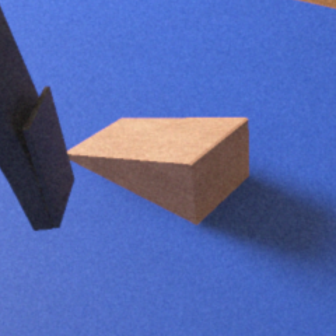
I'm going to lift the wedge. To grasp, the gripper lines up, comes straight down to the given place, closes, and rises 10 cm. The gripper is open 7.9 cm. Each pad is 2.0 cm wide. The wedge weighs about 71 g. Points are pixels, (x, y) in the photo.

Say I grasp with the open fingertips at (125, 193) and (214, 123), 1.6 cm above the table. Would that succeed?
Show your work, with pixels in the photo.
Way in: clear.
The fingers overlap it by 1.6 cm from their tips.
Width at the pads: 4.9 cm
Once gripped, the pads press on it head-on.
Weight: about 71 g
Center of mass: (171, 156), 0.3 cm horizontally from the middle of where it's gripped
The pads can hold that.
Answer: Yes.
